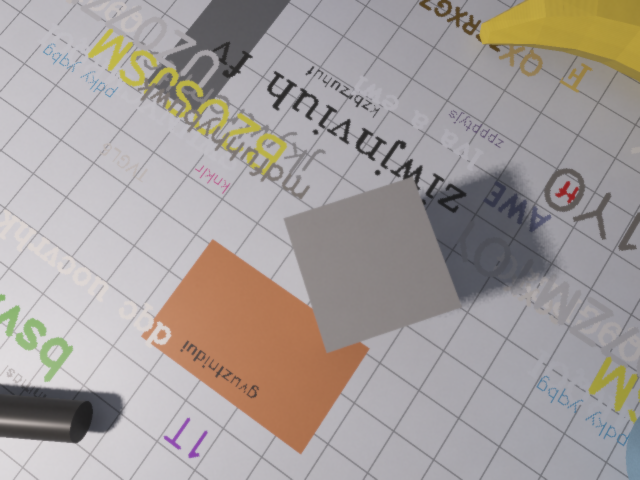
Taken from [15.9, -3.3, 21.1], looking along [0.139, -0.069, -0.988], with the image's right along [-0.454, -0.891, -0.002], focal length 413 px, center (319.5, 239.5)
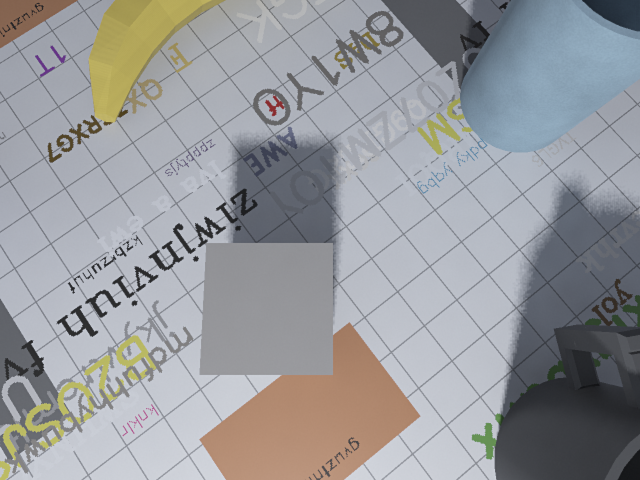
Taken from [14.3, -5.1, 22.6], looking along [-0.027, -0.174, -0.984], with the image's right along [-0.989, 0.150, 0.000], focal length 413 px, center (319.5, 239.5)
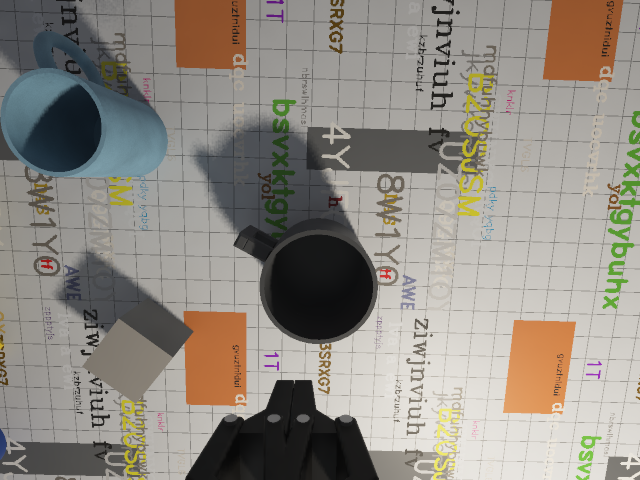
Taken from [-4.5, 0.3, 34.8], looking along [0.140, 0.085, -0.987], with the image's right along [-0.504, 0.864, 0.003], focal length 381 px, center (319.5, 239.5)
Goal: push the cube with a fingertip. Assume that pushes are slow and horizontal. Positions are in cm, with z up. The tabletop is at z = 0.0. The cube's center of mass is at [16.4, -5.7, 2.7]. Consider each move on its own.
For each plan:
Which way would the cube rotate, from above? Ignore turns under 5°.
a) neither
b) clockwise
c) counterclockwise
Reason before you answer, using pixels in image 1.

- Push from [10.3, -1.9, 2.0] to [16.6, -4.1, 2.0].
Center of mass: [363, 268]
Path: [349, 434] to [329, 281]
Looking along the push, its line passes 1.6 cm left of the center of mass.
Pushing on the left turns it clockwise.
Answer: b

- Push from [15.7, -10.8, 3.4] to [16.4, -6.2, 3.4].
Center of mass: [363, 268]
Path: [476, 228] to [376, 261]
Looking along the push, its line passes 0.1 cm right of the center of mass.
That leaves almost no lever to turn it.
Answer: a
